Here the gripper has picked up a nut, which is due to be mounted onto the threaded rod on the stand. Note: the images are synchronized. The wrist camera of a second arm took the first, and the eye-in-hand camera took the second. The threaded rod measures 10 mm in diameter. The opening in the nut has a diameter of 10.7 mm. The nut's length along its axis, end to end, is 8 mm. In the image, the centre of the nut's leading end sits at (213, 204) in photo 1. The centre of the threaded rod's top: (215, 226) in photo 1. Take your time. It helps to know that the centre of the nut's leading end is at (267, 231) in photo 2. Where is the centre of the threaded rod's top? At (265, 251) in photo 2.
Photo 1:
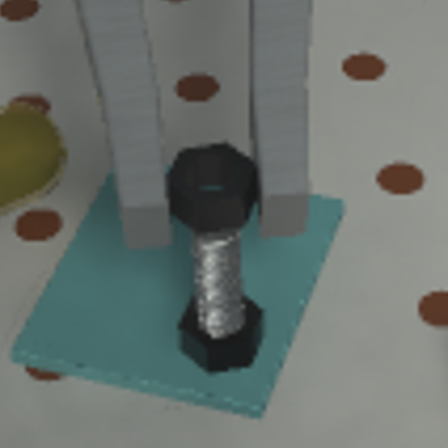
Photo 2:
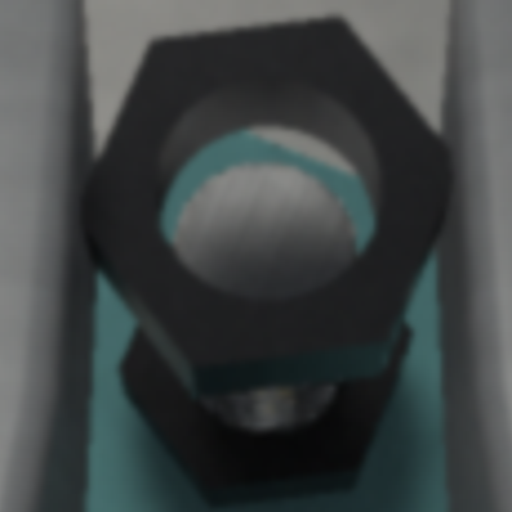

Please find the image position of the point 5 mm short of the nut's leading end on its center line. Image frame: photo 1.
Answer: (212, 185)

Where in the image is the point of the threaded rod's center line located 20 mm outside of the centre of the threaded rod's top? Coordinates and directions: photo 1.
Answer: (210, 150)

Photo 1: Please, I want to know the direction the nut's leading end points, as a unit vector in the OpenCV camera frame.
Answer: [0.04, 0.68, 0.74]

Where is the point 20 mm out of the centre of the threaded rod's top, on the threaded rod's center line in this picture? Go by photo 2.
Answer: (265, 149)

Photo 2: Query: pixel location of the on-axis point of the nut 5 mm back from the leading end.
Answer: (267, 206)

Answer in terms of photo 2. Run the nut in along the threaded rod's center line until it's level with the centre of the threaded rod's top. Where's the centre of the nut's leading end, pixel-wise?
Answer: (267, 257)

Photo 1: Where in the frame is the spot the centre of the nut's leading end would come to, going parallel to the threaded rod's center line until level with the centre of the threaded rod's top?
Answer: (214, 225)
